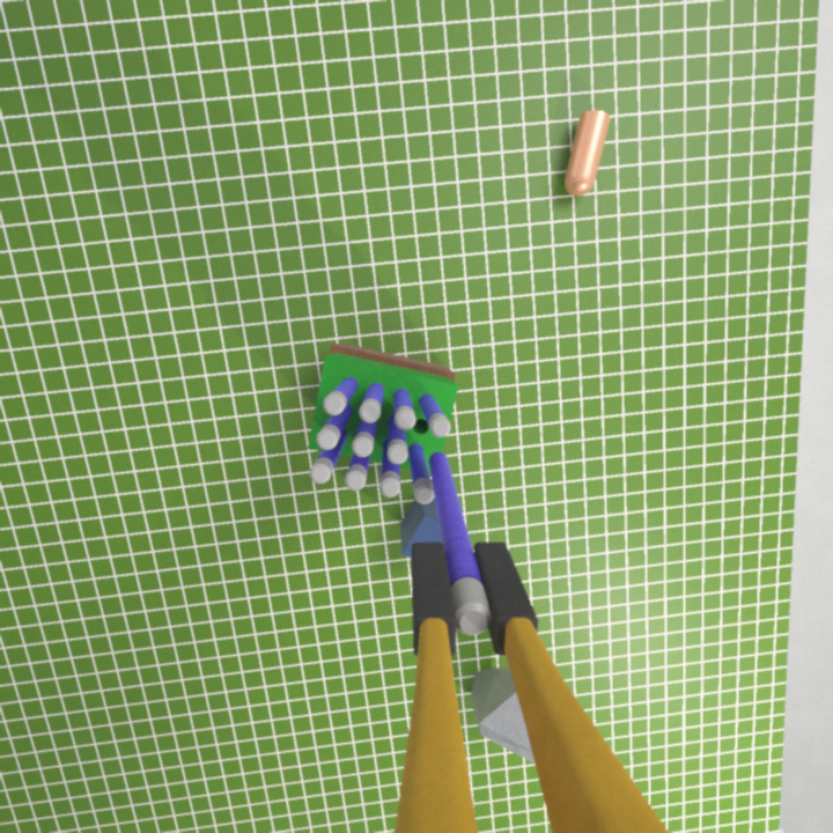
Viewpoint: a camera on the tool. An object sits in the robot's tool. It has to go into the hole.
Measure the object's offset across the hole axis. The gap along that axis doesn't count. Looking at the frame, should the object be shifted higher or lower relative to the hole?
Higher
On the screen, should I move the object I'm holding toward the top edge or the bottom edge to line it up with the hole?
top
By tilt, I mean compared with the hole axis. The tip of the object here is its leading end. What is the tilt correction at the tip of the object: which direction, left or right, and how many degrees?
Left, 1.5°
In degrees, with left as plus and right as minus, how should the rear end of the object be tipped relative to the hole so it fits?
-1.5°
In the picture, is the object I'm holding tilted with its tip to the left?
No
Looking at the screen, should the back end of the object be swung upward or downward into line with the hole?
upward
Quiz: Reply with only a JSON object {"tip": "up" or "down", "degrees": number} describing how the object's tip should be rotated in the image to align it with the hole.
{"tip": "down", "degrees": 3.9}
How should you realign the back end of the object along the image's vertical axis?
Tilt it up
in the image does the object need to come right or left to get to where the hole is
left
